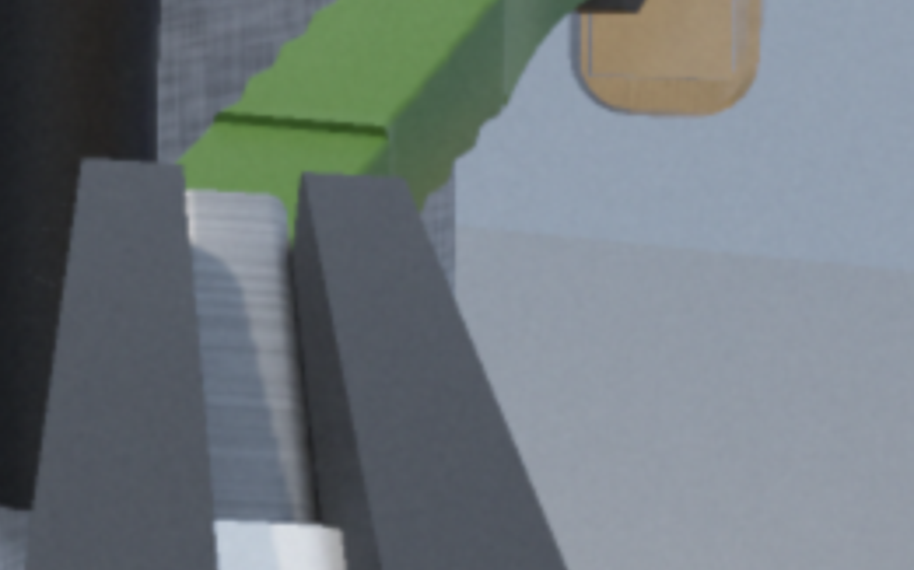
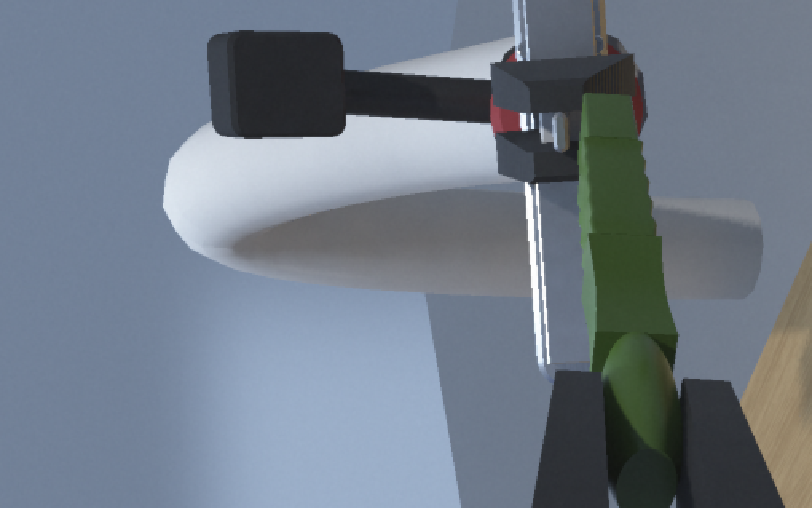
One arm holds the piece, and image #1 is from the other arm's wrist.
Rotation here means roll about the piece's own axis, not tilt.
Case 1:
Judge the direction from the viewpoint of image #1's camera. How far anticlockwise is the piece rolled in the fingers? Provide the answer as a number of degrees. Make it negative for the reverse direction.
0.5
